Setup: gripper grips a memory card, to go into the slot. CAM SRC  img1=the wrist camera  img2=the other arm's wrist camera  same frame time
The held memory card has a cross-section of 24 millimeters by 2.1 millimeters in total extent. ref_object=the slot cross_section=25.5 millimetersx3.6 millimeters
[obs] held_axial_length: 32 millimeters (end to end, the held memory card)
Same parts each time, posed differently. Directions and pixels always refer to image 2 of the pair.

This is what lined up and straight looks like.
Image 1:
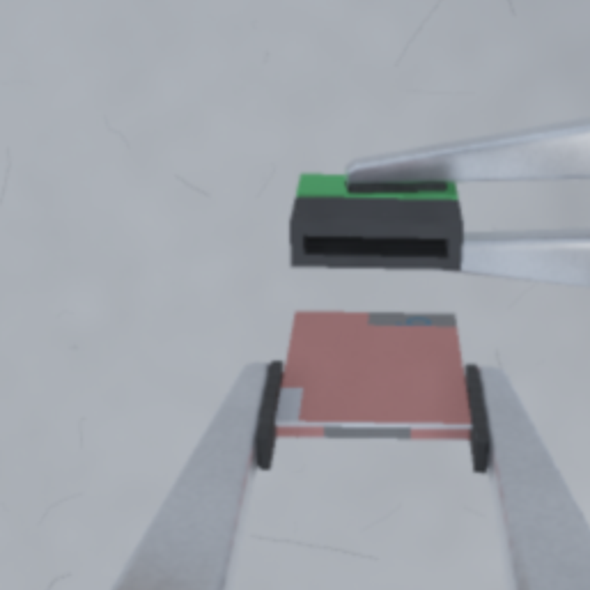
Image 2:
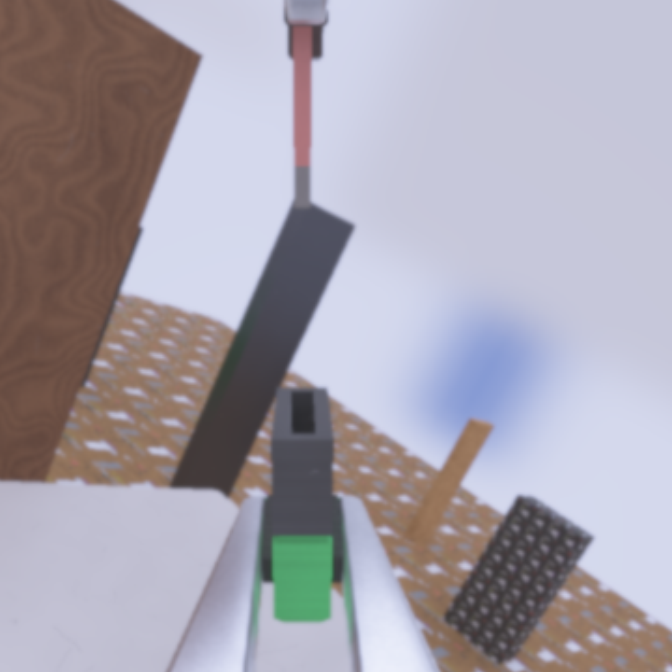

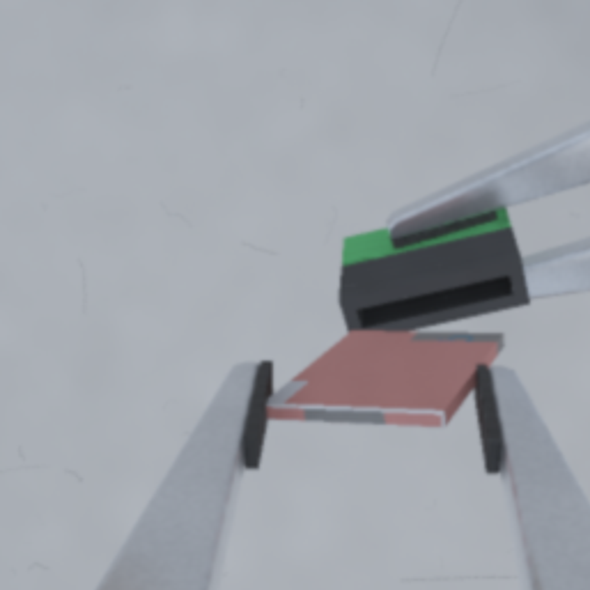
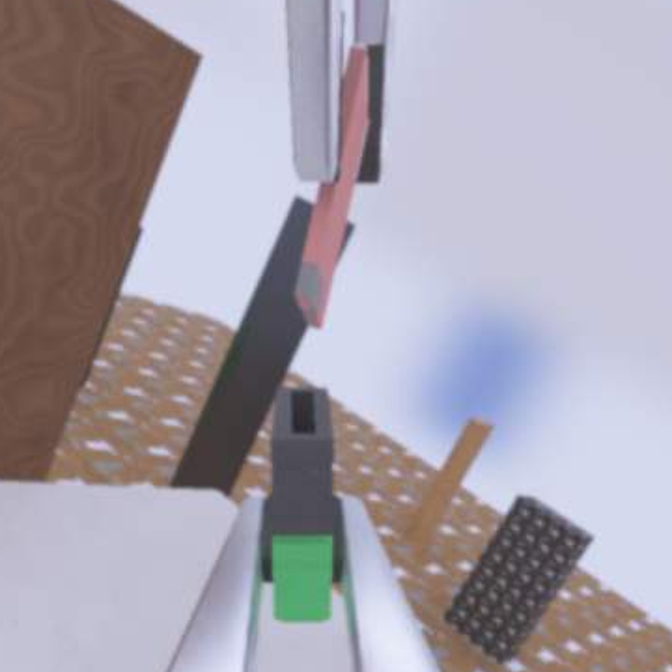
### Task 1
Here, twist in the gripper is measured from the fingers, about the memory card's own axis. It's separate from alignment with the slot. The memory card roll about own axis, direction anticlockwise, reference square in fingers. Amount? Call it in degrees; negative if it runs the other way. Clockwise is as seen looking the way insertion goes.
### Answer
6.7

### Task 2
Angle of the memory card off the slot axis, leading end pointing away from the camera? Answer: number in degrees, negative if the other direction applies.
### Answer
-17.2

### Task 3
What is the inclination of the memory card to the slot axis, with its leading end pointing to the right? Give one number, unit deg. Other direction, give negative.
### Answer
-12.9

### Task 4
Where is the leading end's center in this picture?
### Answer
(309, 315)

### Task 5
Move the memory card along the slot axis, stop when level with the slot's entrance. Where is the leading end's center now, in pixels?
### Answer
(308, 407)

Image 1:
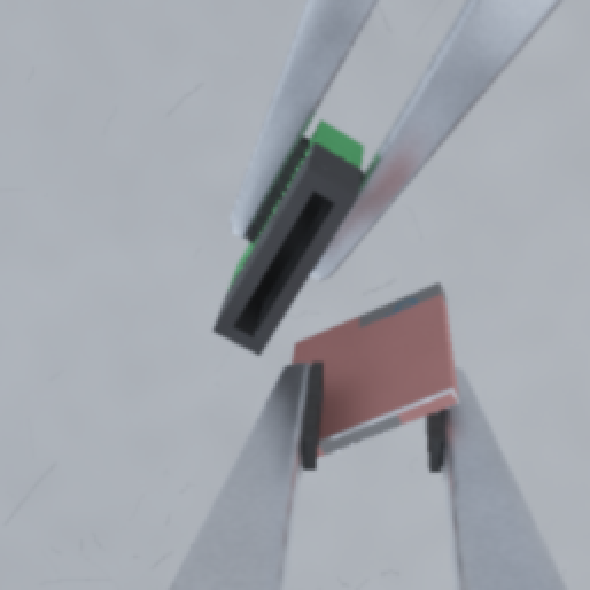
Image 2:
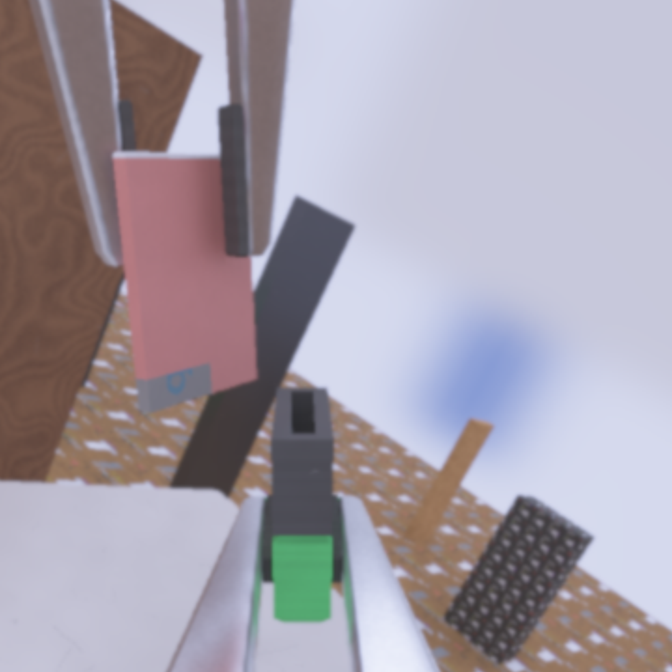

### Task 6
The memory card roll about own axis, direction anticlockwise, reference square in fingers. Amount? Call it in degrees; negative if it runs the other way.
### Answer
26.1

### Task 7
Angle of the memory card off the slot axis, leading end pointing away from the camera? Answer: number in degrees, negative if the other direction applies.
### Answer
0.0

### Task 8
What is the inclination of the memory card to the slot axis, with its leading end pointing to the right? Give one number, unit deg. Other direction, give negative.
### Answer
1.1

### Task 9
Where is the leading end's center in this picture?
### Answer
(202, 394)

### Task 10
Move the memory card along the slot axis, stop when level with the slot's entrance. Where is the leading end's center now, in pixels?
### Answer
(202, 411)

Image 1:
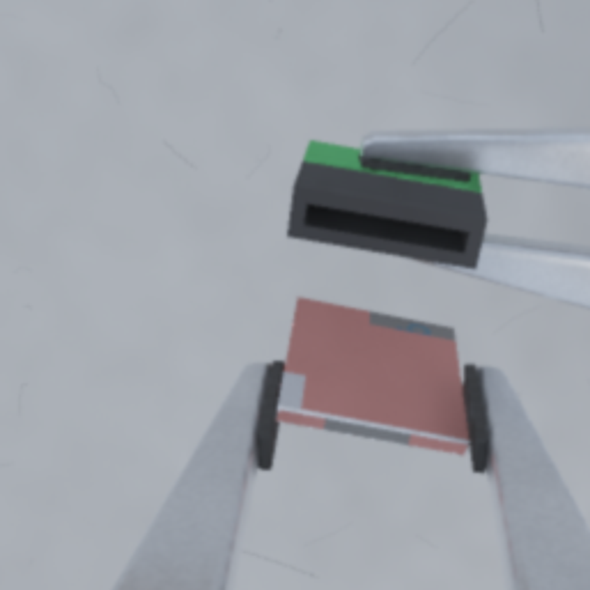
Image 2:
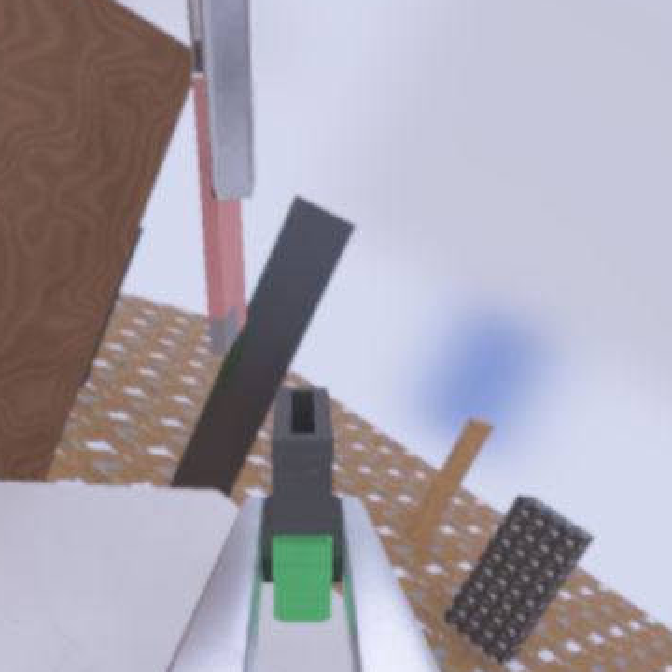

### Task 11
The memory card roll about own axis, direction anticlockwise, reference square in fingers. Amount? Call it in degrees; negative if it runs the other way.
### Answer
-11.3

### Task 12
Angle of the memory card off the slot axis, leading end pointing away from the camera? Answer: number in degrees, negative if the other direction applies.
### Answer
1.8

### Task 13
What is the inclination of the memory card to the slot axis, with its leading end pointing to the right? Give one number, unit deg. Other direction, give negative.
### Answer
1.2

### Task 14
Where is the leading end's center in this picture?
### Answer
(230, 336)

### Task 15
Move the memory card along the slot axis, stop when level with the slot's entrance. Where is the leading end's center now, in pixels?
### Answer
(233, 410)
